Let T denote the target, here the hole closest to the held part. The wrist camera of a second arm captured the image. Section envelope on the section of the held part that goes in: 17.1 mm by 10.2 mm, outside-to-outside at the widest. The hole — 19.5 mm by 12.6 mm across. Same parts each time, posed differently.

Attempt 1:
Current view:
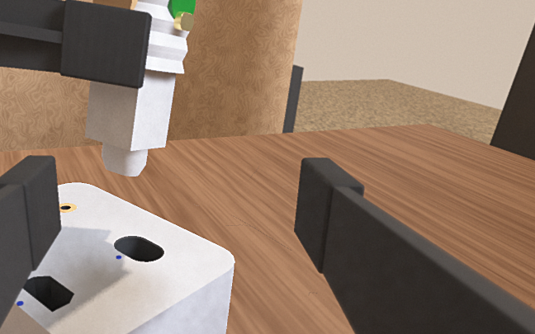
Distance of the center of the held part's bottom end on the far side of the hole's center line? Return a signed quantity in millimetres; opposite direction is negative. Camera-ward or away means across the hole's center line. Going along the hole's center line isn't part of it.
7.4
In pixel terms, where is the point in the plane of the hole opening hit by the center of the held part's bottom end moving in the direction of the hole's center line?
(122, 238)

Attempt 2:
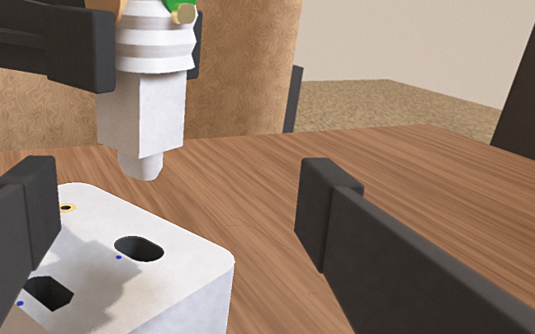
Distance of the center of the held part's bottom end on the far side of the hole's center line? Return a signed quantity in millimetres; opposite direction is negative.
0.0
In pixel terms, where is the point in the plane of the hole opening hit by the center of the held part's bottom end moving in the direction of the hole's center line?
(138, 248)

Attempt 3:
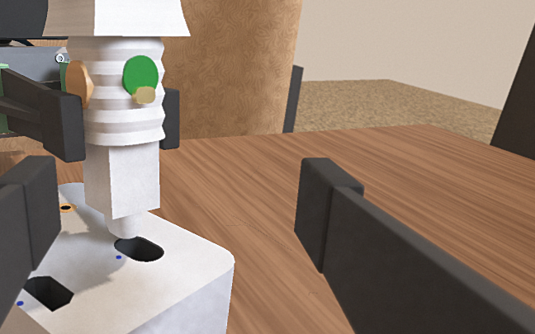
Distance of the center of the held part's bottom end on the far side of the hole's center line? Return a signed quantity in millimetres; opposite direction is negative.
5.1
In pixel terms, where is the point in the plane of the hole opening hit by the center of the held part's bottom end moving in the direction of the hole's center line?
(123, 241)
